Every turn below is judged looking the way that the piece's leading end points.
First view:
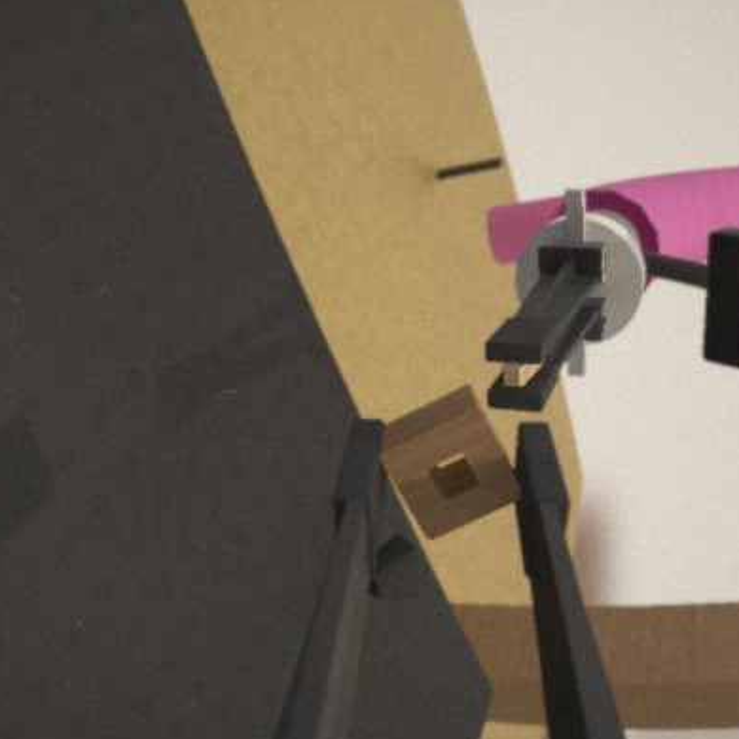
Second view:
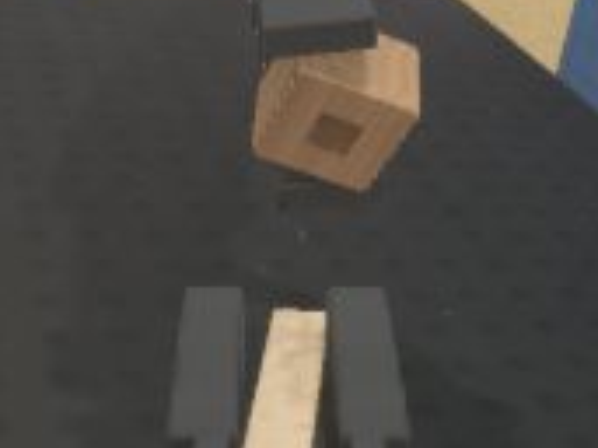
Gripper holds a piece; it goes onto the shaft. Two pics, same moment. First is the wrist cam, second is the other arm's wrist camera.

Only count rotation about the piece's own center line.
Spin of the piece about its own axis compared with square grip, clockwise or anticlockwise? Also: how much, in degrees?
anticlockwise, 27°
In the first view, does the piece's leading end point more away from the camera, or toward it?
away
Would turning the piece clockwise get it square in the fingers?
yes
